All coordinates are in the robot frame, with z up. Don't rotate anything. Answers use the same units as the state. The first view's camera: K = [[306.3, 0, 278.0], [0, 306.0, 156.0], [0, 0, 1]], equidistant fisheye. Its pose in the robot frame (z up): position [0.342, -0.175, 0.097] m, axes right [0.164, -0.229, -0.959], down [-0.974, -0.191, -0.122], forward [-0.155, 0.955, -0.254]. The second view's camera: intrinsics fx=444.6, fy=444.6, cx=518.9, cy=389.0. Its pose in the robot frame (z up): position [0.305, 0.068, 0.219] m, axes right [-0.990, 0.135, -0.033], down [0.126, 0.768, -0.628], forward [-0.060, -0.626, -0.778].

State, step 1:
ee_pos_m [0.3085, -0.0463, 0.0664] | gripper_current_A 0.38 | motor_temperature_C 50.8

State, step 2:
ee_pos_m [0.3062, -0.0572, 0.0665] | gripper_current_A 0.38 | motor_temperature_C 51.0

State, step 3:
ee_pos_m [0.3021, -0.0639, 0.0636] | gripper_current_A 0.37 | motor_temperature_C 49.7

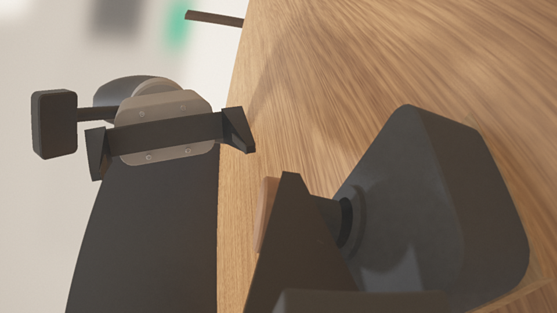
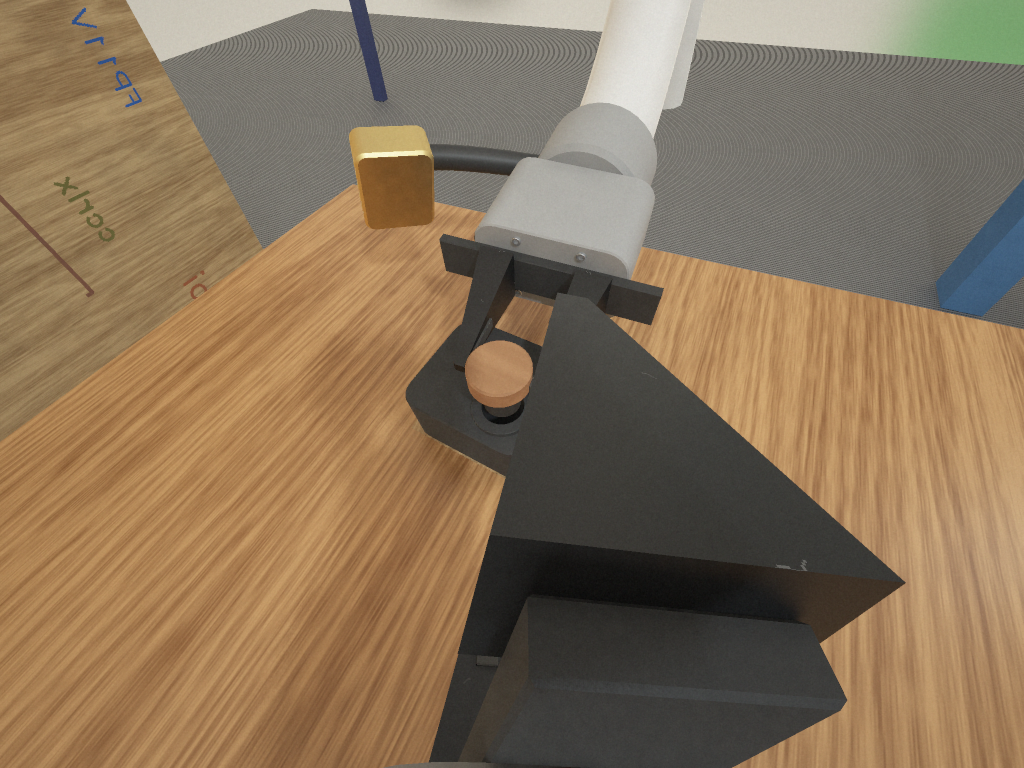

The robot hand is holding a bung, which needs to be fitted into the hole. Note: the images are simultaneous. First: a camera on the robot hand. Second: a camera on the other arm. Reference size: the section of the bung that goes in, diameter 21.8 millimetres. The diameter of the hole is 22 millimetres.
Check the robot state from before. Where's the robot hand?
[0.3021, -0.0639, 0.0636]

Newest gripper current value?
0.37 A

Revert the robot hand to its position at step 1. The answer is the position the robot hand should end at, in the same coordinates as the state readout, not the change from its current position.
[0.3085, -0.0463, 0.0664]

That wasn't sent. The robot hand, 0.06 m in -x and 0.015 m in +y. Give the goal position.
[0.2421, -0.0489, 0.0636]
